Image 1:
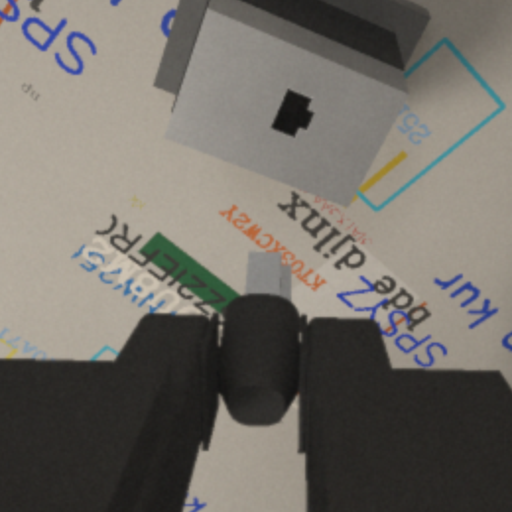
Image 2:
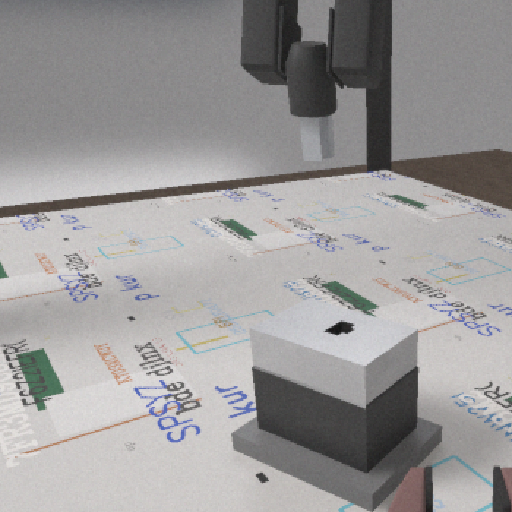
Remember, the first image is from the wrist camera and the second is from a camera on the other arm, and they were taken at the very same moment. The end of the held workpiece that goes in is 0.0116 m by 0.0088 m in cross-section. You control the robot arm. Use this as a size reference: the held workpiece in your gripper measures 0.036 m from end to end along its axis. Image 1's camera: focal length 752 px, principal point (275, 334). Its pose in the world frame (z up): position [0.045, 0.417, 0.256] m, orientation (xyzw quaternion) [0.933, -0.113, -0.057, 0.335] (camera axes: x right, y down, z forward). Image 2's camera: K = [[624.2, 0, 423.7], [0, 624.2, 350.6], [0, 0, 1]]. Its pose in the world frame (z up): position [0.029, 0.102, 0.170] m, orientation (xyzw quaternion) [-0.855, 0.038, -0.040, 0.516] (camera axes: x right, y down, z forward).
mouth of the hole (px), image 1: (291, 113)
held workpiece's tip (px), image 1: (265, 272)
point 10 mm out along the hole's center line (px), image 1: (290, 129)
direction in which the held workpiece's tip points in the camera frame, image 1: [0.03, -0.71, 0.70]
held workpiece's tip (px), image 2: (317, 156)
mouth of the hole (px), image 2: (339, 328)
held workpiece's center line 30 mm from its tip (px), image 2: (310, 64)
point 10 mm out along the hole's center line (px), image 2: (338, 305)
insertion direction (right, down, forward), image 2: [-0.03, 0.89, 0.46]
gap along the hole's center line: 68.8 mm
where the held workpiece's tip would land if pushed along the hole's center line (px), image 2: (326, 332)
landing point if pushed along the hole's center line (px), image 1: (275, 130)
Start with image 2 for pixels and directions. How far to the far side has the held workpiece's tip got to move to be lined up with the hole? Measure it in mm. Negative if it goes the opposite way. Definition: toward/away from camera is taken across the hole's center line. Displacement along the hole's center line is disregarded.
3.6
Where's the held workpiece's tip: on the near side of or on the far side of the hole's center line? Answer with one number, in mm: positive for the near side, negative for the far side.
3.6
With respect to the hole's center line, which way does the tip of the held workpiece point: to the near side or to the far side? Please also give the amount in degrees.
far side, 5 deg
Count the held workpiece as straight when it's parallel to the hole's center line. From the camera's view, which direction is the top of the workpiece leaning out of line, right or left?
Left
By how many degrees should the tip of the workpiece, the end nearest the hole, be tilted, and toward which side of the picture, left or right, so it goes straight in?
2° to the left
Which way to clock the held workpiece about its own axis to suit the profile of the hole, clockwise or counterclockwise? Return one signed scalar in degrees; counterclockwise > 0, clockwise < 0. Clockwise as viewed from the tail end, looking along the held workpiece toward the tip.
-22
